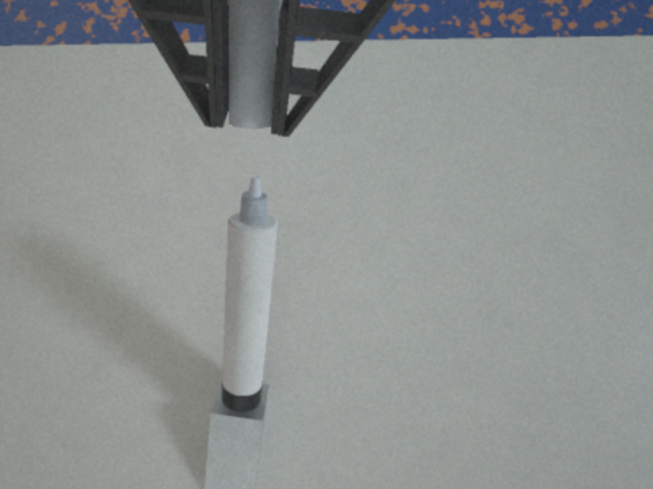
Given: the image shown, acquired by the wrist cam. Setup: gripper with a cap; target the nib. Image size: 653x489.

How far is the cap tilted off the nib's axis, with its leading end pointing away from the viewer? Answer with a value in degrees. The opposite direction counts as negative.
-2
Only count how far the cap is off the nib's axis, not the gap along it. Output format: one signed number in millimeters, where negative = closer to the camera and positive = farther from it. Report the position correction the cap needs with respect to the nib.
3.7
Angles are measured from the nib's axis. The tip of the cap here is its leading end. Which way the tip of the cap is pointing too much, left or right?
It points too much to the right.
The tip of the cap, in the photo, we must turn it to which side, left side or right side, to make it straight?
left
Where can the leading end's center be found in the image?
x=251, y=125
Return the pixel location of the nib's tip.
x=255, y=177
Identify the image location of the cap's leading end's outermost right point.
x=273, y=125
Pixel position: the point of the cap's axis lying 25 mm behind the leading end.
x=253, y=19
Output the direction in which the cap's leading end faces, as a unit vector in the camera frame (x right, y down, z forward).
[-0.04, 0.87, 0.48]
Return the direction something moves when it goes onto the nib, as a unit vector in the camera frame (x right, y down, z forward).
[-0.07, 0.86, 0.51]
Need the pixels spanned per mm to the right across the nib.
3.3
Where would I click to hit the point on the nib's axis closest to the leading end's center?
x=259, y=123
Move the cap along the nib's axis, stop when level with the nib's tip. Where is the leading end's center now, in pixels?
x=248, y=180
